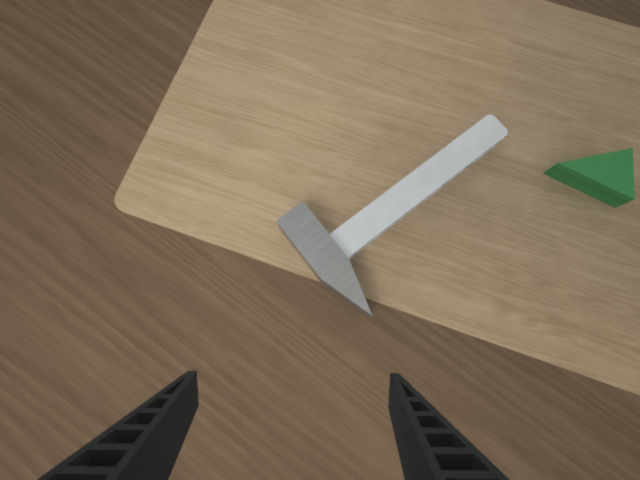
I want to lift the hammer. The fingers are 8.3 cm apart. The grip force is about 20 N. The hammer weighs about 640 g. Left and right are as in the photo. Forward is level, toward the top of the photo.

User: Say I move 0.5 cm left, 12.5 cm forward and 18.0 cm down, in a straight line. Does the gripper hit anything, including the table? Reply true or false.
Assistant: true
